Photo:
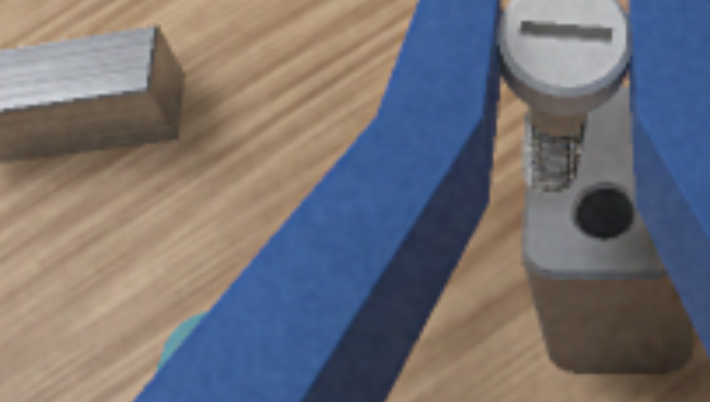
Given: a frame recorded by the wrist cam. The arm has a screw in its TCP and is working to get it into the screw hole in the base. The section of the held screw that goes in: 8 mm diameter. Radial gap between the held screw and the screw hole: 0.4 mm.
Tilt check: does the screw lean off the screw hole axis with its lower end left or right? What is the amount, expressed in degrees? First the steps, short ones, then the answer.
Lower end at (549, 170)
30 mm back along its center line: (560, 76)
If it were straight, that would be at (524, 38)
The difference has a component of 30.6 px right
At about 8.27 px/mm, that's 30.6 / 8.27 = 3.7 mm
Its rear end leans asin(3.7 / 30) = 7° that way, so its lower end points left
Final answer: 7° left
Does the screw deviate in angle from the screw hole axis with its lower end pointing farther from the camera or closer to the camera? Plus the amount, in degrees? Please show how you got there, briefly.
If it were straight, the screw would be seen about 33° from end-on
It's seen about 22° from end-on
Its rear end leans 33 - 22 = 11° closer to the camera, so its lower end points farther from the camera
Final answer: 11° farther
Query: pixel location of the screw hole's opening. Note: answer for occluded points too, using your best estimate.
(605, 210)
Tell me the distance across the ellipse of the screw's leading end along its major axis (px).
54
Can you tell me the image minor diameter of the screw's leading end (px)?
49
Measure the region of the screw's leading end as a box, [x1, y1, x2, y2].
[522, 145, 576, 195]
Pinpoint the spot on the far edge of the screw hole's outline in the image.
(600, 186)
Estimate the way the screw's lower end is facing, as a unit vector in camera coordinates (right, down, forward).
[-0.07, 0.46, 0.89]
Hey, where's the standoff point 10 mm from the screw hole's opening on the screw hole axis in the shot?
(600, 175)
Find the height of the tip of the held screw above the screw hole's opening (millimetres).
12.5
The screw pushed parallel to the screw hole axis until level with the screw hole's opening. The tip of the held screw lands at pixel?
(558, 214)
